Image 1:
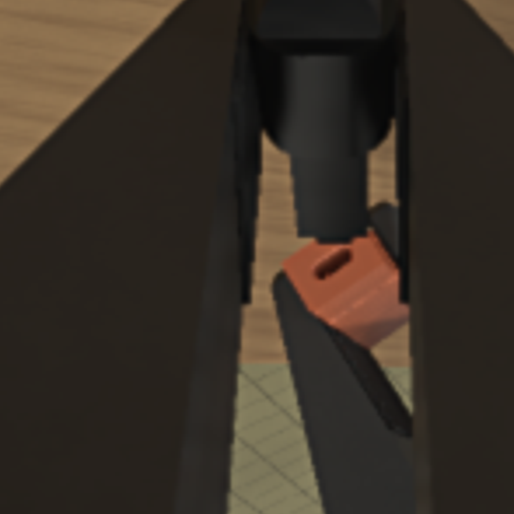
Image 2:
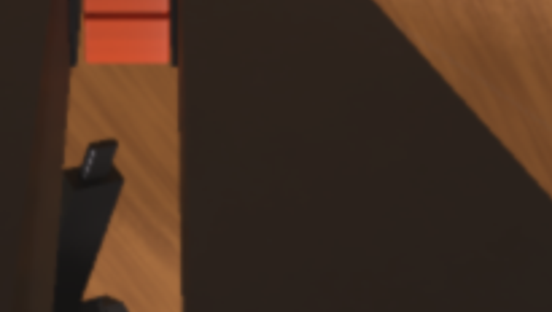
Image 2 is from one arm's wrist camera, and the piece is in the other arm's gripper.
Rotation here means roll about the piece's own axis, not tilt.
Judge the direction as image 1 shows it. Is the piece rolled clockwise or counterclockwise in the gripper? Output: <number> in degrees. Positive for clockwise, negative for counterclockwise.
0
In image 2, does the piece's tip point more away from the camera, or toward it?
Toward
